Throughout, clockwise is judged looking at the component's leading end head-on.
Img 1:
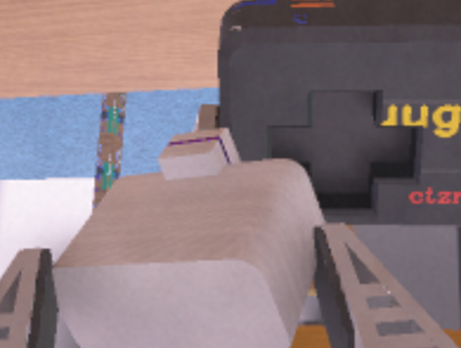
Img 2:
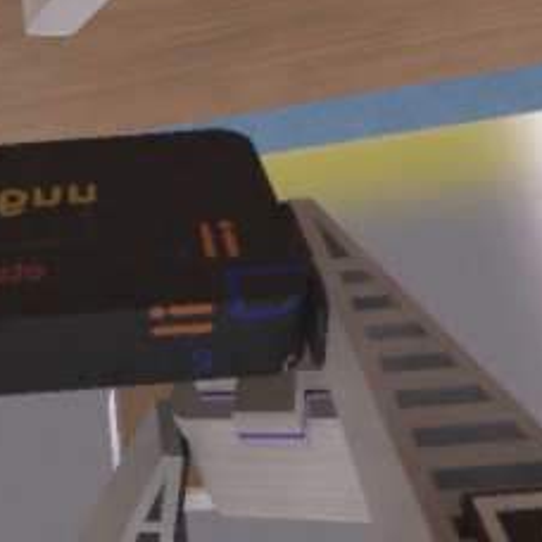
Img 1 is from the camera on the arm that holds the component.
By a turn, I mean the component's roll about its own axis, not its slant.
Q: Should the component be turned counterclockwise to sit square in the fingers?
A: Yes
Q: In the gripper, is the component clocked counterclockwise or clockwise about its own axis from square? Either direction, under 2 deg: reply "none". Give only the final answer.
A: Clockwise
